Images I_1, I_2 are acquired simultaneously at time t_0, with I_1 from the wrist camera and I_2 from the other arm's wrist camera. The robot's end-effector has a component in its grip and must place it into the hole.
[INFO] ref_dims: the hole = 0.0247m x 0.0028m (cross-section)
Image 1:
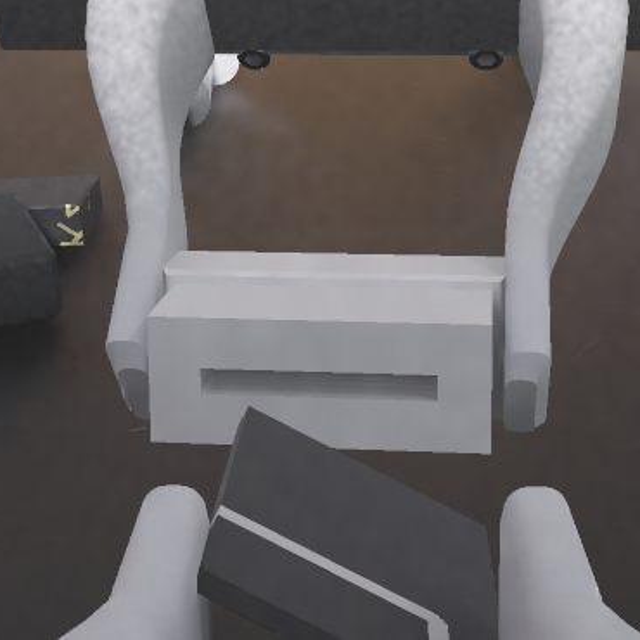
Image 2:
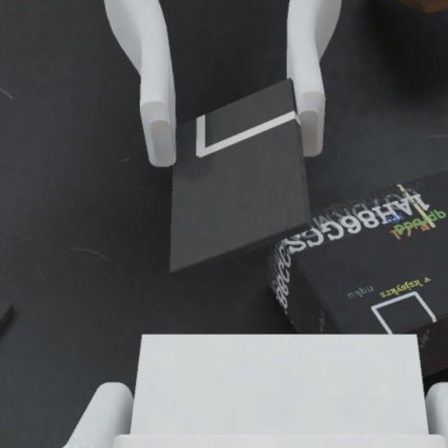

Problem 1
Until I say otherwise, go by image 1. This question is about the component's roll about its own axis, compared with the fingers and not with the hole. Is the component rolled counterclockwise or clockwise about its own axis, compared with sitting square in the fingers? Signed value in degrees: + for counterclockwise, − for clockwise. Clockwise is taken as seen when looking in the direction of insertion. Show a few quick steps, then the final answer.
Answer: Across its leading end, its midline runs from (243, 414) to (480, 535)
Square in the fingers, that would run from (229, 473) to (496, 477)
So it's rolled about 28° clockwise
So: -28
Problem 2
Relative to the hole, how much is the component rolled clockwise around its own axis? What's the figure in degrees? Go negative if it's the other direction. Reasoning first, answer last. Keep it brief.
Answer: Across its leading end, its midline runs from (243, 414) to (480, 535)
Matched to the hole, that would run from (229, 473) to (496, 477)
So it's rolled about 28° clockwise
So: 28
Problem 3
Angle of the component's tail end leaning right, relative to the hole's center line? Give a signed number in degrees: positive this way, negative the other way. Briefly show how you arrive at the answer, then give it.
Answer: Leading end at (362, 475)
20 mm back along its center line: (357, 577)
If it were straight, that would be at (340, 574)
The difference has a component of 16.4 px right
At about 13.15 px/mm, that's 16.4 / 13.15 = 1.2 mm
Its tail end leans asin(1.2 / 20) = 3° that way, so its leading end points left
So: 3
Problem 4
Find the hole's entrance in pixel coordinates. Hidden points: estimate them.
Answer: (317, 384)
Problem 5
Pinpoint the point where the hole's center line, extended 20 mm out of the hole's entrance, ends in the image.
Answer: (292, 455)
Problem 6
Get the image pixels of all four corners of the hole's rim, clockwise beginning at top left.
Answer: (200, 368), (437, 375), (437, 401), (200, 393)
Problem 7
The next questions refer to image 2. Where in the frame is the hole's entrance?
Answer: (279, 359)
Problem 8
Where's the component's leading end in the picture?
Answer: (239, 252)
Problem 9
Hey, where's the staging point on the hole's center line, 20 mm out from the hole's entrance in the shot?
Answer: (279, 240)
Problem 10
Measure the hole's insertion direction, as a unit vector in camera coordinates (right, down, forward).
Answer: [0.00, 0.77, -0.63]
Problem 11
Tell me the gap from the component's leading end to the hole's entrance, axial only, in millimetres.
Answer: 19.1 mm
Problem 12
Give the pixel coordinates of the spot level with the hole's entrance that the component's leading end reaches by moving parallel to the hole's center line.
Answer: (234, 365)
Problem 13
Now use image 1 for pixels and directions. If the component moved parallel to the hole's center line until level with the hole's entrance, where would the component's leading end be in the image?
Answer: (377, 404)
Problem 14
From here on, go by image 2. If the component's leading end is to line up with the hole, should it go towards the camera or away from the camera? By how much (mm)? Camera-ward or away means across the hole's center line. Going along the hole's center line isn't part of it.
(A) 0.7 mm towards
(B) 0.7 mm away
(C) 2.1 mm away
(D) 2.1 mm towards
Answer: D
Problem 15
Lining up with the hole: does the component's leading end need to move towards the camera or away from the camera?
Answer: Towards
